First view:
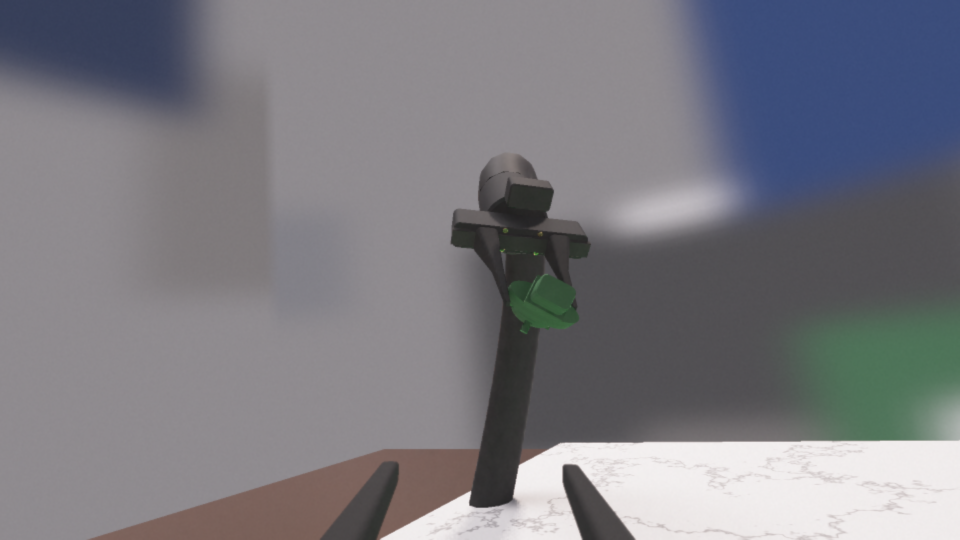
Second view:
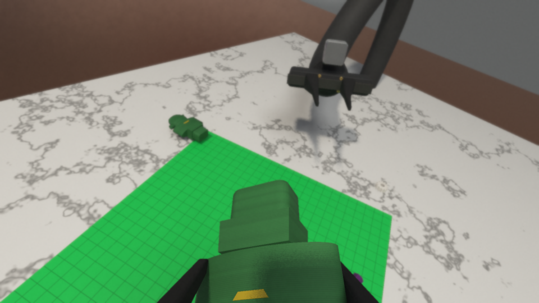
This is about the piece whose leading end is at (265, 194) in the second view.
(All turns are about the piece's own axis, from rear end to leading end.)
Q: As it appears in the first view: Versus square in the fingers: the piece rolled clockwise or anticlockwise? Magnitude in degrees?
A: Clockwise, 24 deg
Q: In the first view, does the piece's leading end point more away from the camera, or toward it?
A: Toward
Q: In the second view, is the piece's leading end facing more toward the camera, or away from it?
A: Away
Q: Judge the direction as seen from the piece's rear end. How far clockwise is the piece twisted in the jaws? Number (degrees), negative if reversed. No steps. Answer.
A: -24
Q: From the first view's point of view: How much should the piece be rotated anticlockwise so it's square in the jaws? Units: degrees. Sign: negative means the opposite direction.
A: +24
